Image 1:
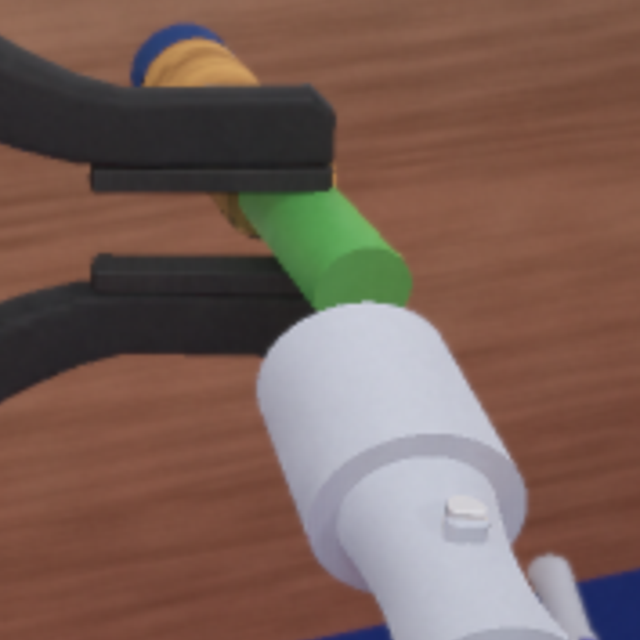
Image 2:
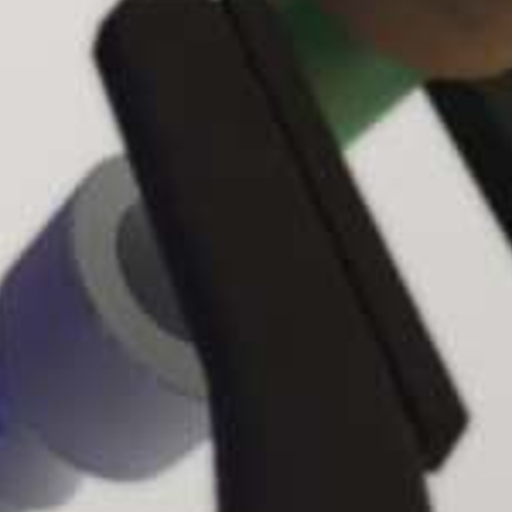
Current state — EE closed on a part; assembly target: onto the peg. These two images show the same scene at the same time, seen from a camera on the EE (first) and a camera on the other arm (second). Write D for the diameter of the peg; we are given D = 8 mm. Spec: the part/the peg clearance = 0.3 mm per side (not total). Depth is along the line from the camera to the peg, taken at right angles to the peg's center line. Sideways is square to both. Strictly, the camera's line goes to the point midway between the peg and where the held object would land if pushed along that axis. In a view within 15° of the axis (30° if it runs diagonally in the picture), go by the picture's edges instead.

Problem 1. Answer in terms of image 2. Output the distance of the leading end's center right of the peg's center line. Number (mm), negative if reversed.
-1.8
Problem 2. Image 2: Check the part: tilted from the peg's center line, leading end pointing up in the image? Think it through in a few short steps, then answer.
Leading end at (184, 268)
30 mm back along its center line: (29, 416)
If it were straight, that would be at (59, 380)
The difference has a component of 37.8 px down in the image
At about 16.13 px/mm, that's 37.8 / 16.13 = 2.3 mm
Its back end leans asin(2.3 / 30) = 4° that way, so its leading end points up in the image
Answer: yes
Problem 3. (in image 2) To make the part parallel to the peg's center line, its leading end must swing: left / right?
left
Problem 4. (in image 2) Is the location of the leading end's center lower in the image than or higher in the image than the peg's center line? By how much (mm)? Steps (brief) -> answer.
Leading end at (184, 268), peg at (247, 125)
Gap along the axis ≈ 10.9 mm
Pushed straight on, it lands at (245, 213)
Its miss has a component of 93.4 px down in the image
Scale that way ≈ 19.53 px/mm
Offset = 93.4 / 19.53 = 4.8 mm
Answer: lower, 4.8 mm
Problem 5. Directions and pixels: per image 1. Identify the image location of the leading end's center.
(351, 378)
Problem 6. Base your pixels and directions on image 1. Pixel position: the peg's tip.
(363, 290)
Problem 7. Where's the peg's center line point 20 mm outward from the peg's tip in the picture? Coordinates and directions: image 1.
(465, 412)
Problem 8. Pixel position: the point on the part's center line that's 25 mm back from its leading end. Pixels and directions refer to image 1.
(457, 604)
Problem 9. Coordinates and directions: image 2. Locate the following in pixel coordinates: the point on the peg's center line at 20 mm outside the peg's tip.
(146, 227)
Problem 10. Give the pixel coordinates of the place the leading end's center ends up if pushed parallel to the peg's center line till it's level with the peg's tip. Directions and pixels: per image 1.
(304, 314)
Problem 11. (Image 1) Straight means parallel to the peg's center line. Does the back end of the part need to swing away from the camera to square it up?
No
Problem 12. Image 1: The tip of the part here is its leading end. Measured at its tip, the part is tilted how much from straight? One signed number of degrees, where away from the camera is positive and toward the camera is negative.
-2°
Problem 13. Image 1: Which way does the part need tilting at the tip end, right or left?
Left
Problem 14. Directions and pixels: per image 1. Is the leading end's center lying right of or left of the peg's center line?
left
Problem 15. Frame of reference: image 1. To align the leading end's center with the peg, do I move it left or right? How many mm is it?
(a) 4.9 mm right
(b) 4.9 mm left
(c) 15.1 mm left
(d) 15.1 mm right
a
